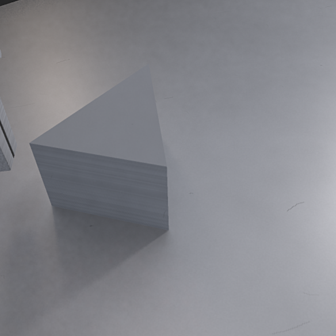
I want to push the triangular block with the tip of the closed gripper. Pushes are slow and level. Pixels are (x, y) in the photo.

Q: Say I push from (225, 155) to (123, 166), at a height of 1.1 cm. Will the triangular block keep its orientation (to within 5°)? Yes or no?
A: Yes

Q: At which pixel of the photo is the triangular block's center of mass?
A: (121, 151)

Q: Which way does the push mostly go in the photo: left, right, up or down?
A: left
